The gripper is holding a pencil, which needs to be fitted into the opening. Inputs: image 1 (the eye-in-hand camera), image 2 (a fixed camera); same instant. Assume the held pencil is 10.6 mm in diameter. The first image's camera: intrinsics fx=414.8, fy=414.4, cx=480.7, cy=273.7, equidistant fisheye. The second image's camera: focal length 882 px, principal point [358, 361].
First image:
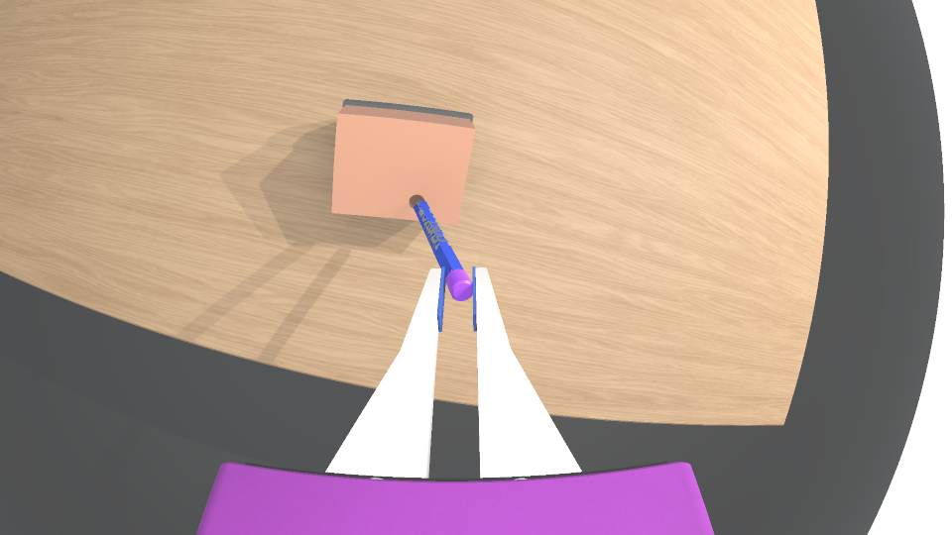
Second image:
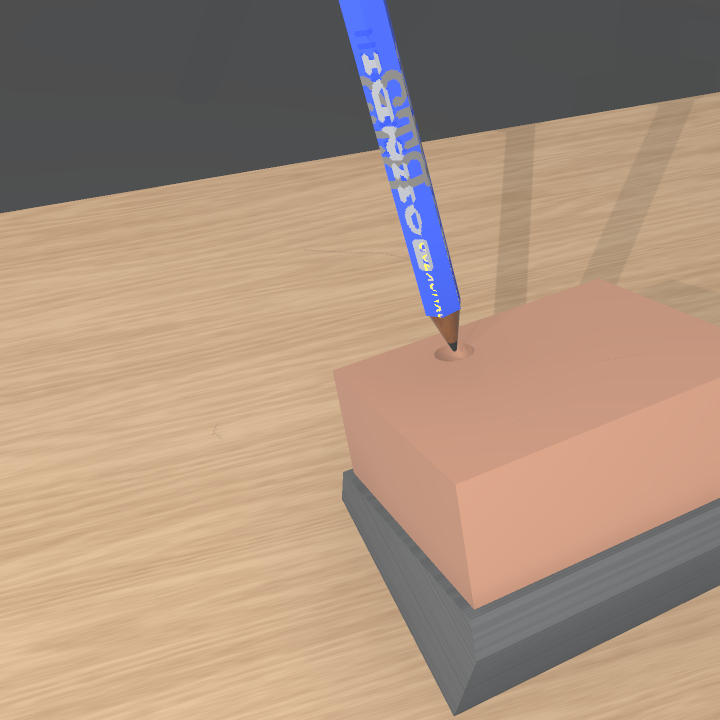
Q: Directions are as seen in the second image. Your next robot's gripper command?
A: Swing the pencil's tail end 6° right and 7° away from the camera, pivoting on its leading end. Move the pencil 1.5 mm away from the camera. Then guide it straight in.
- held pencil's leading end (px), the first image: [417, 200]
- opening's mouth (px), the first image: [416, 202]
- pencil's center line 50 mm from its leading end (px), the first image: [431, 229]
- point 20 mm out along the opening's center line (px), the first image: [417, 214]
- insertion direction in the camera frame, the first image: [-0.14, -0.53, 0.83]
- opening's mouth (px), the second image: [454, 352]
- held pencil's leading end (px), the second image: [454, 350]
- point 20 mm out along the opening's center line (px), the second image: [444, 283]
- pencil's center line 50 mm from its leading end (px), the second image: [409, 180]
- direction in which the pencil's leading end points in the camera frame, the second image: [0.27, 0.81, 0.52]
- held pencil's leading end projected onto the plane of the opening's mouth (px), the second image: [455, 354]
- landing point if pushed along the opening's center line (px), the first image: [417, 200]

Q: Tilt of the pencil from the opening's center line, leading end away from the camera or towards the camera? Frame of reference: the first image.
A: away
